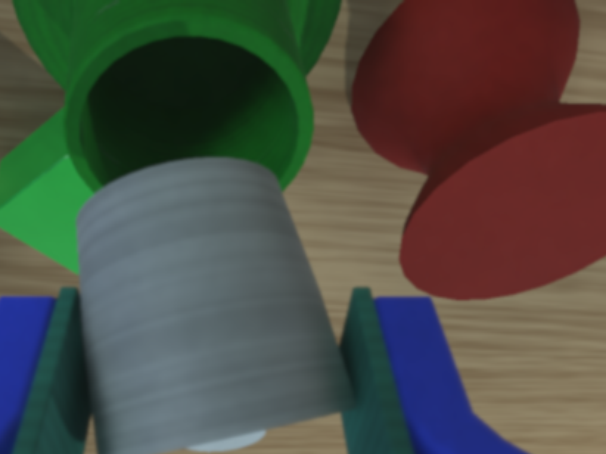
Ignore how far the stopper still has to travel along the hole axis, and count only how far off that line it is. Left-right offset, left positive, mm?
2.1 mm
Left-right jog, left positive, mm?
-2.1 mm
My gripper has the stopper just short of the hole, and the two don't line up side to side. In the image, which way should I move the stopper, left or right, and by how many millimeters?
Right, 2.1 mm
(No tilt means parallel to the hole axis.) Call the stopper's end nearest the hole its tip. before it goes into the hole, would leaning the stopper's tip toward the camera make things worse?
yes
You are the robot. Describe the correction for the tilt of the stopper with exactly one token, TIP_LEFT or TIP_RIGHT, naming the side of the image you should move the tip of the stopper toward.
TIP_RIGHT
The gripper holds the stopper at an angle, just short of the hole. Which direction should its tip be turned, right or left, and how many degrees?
Right, 8.5 degrees
